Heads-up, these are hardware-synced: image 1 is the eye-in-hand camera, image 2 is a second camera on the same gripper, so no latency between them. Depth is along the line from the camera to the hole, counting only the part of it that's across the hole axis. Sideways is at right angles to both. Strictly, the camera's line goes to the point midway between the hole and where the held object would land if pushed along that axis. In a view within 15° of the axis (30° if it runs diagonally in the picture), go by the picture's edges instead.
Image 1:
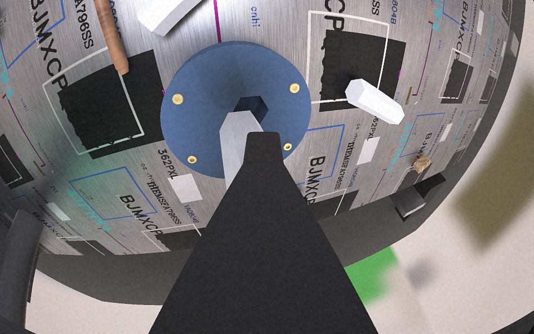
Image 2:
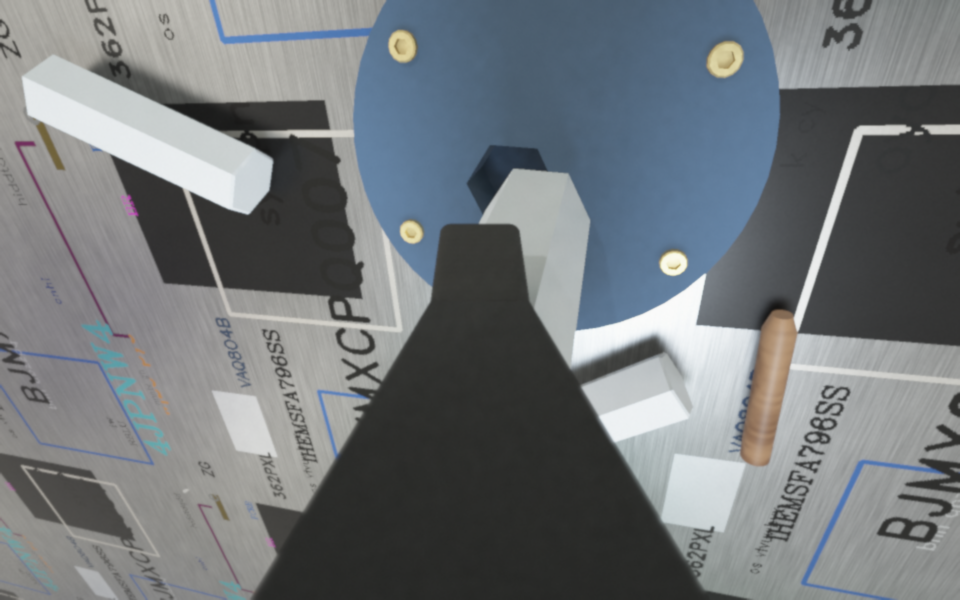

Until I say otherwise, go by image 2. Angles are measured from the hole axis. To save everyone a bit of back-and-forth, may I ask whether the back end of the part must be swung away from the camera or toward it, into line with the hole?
Toward

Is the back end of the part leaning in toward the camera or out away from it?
away
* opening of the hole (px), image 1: [250, 111]
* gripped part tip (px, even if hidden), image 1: [240, 127]
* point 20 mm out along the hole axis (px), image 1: [258, 130]
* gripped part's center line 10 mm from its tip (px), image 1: [243, 137]
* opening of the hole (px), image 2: [511, 187]
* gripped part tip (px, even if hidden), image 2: [537, 213]
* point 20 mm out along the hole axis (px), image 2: [492, 217]
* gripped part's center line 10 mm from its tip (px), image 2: [529, 237]
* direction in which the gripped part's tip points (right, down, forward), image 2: [0.24, -0.57, 0.78]
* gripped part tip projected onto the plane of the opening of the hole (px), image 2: [546, 190]
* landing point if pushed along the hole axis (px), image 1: [236, 113]
